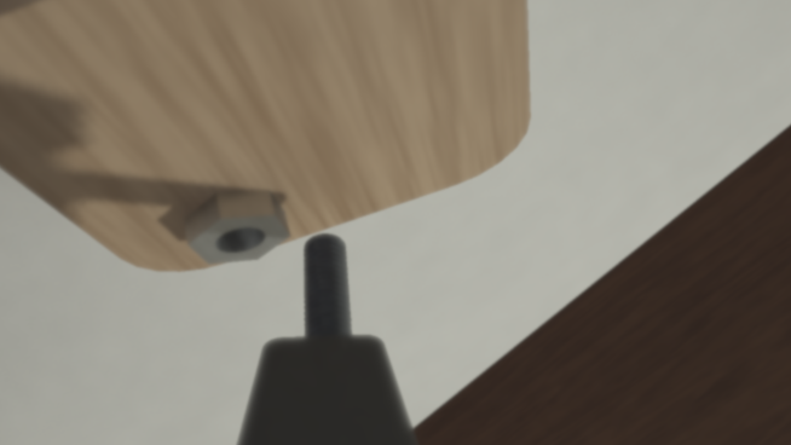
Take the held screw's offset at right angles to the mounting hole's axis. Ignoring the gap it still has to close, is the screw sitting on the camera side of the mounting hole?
No
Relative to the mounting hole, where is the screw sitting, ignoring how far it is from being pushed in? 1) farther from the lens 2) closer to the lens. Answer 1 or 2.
1
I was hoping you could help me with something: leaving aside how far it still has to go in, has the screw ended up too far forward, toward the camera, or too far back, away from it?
back
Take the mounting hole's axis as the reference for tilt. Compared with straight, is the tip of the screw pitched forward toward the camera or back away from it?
The tip is pitched back away from the camera.
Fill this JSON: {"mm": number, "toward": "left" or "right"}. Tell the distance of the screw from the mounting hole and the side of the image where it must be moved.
{"mm": 11.0, "toward": "left"}
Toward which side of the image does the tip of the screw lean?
Right
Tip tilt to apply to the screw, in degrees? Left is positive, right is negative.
+10°
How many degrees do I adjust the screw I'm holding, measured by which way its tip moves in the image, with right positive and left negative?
-10°
